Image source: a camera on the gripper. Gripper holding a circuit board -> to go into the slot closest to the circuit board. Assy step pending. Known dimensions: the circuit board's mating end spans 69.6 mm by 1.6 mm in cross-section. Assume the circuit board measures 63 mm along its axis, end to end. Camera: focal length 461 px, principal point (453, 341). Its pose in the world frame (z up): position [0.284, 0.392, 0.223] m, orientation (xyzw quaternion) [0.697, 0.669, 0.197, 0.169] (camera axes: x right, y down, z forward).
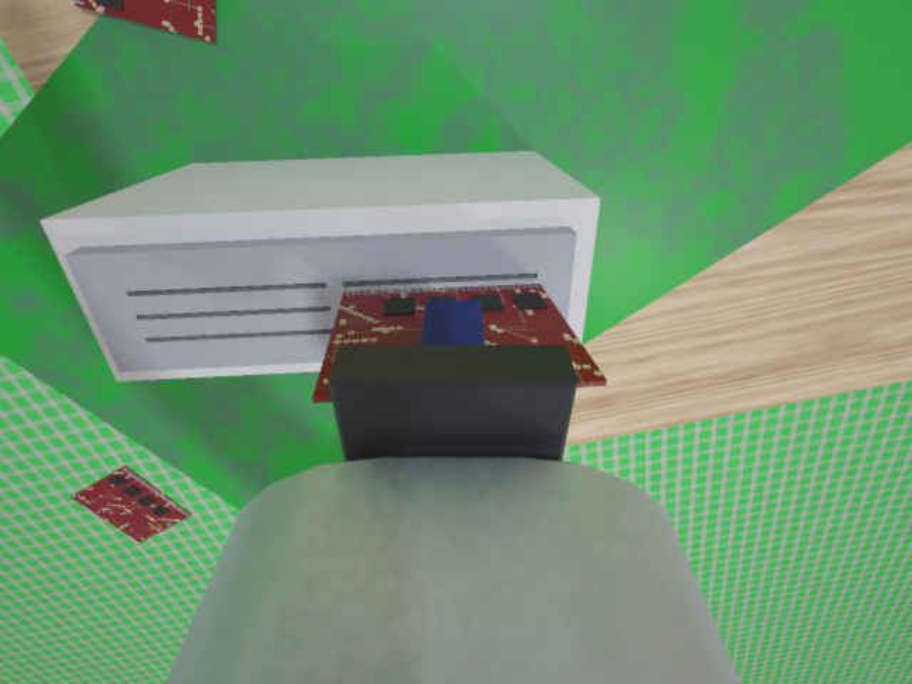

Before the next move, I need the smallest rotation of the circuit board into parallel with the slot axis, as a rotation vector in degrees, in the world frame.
[3, 1, 0]
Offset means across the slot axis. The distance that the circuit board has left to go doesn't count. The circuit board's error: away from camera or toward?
Away from the camera.
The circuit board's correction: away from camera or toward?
Toward the camera.
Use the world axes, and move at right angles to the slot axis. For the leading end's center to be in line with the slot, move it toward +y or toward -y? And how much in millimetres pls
1 mm -y
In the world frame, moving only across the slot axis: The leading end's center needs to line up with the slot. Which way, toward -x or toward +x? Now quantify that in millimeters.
2 mm -x
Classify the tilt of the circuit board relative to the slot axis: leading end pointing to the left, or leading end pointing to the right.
Left
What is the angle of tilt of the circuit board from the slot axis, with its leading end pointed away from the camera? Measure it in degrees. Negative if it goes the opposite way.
1
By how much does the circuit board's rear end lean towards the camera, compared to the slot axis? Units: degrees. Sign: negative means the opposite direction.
1
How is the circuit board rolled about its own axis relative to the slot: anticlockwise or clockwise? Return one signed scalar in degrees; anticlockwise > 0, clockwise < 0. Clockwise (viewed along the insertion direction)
-1
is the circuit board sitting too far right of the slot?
yes
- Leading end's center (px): (443, 289)
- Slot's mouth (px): (440, 280)
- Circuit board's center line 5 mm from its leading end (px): (444, 294)
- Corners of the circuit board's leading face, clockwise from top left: (347, 291), (536, 283), (535, 287), (348, 295)
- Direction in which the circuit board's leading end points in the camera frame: [-0.09, -0.48, 0.87]
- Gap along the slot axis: 4 mm
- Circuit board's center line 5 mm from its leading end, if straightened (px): (443, 295)
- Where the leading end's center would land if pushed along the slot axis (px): (443, 285)
